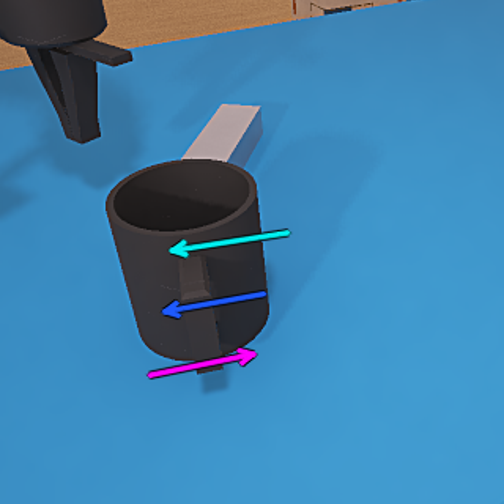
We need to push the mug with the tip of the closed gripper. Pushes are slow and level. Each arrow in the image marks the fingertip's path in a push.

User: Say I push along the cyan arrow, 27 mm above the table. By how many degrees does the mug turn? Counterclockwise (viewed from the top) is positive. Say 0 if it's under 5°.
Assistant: 43
